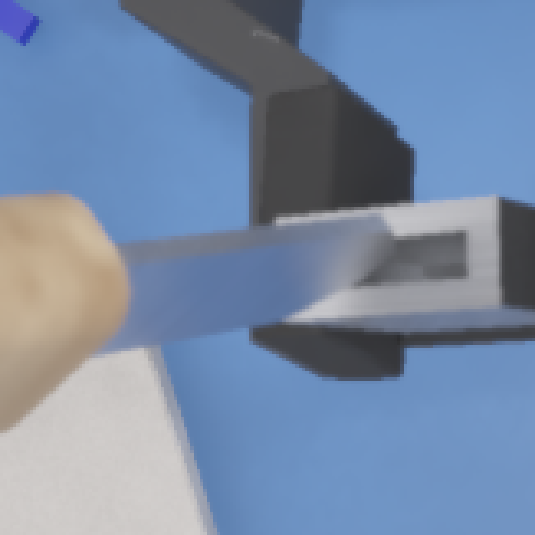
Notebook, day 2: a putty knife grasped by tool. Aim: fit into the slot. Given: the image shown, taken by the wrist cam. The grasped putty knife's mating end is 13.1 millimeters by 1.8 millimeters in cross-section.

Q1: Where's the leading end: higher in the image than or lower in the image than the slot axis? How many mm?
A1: 0 mm
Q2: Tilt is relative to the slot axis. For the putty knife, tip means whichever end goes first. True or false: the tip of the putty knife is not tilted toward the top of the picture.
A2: False
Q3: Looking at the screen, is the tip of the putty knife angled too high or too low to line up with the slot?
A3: Too high
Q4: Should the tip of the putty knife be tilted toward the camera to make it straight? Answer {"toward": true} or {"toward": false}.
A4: {"toward": false}
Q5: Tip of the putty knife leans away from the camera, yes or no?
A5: No
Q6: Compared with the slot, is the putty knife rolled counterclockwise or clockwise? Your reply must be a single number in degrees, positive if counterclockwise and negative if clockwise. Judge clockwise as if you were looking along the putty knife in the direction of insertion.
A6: 32
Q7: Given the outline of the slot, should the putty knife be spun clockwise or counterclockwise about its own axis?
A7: clockwise
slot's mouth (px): (383, 261)
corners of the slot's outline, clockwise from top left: (302, 245), (467, 229), (468, 277), (303, 290)
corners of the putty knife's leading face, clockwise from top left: (355, 272), (393, 240), (399, 249), (360, 280)
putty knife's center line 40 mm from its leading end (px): (103, 303)
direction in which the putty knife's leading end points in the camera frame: [0.68, -0.13, 0.72]
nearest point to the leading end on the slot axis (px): (380, 260)
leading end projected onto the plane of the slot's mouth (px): (379, 261)
